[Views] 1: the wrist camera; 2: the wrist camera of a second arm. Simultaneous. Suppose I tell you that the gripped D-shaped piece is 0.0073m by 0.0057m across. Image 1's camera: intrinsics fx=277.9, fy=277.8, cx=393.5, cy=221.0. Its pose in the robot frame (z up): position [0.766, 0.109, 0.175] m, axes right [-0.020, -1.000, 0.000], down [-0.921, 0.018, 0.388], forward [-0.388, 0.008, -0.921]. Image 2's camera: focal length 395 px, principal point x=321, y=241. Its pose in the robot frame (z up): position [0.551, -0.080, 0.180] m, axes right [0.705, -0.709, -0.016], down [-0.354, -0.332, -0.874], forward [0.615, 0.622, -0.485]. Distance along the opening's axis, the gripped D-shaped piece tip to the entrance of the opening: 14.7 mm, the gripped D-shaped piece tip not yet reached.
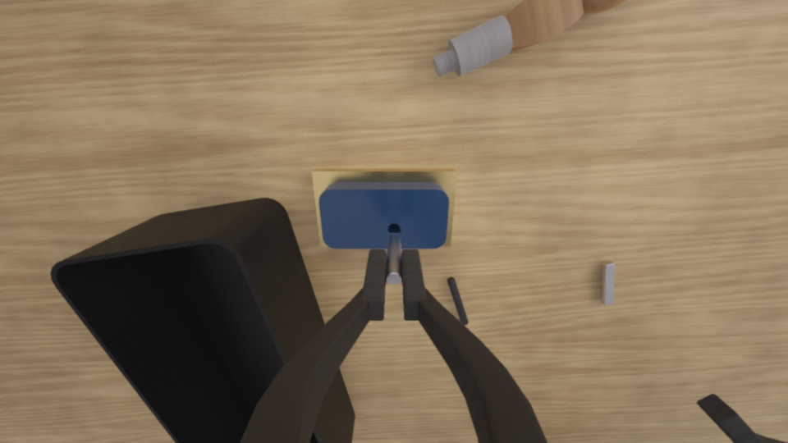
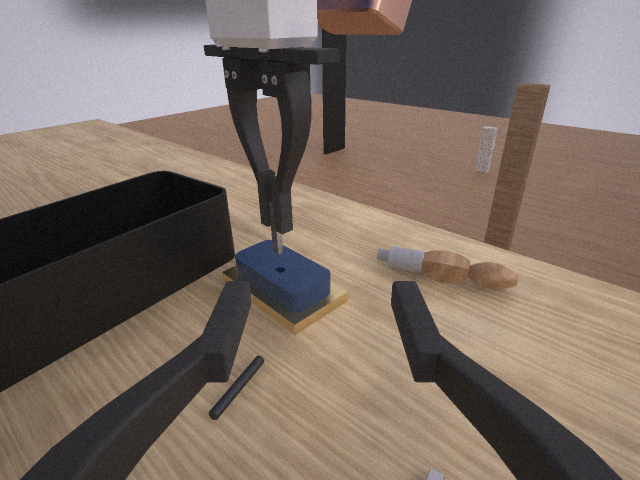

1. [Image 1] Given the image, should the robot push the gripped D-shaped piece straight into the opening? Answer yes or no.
Yes. It's lined up and straight, so slide it straight in.
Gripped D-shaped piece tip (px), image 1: x=394, y=241
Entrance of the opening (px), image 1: x=394, y=229
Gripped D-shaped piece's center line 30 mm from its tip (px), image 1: x=394, y=271
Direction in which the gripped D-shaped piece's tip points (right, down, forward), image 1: [0.00, -0.39, 0.92]
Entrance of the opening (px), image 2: x=279, y=269
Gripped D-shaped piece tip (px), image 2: x=278, y=252
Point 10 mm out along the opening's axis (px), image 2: x=278, y=257
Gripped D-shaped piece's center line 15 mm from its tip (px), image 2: x=276, y=233
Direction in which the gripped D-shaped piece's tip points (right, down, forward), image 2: [0.02, 0.87, 0.49]
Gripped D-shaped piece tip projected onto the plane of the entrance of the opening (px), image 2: x=279, y=269
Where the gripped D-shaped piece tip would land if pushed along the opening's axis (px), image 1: x=394, y=229
